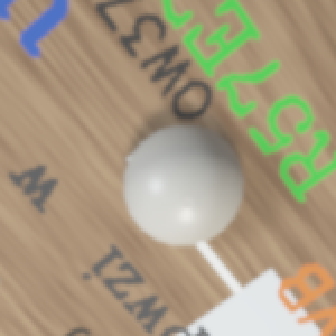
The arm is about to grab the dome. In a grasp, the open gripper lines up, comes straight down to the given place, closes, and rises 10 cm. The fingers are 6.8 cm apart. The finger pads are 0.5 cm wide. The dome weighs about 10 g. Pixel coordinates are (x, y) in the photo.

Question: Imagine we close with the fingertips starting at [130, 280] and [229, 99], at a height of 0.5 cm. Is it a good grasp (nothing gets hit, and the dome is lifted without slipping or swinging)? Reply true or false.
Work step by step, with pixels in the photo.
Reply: Way in: clear.
The fingers overlap it by 1.5 cm from their tips.
Width at the pads: 3.8 cm
Once gripped, the pads press on it about 15° from head-on.
Weight: about 10 g
Center of mass: [185, 191], 0.1 cm horizontally from the middle of where it's gripped
The pads can hold that.
Answer: true
